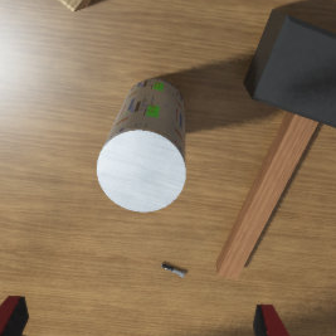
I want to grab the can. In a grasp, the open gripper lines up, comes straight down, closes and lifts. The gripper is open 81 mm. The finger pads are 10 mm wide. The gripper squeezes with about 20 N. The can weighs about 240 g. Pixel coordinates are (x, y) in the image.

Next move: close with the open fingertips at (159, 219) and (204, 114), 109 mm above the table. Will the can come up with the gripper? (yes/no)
no
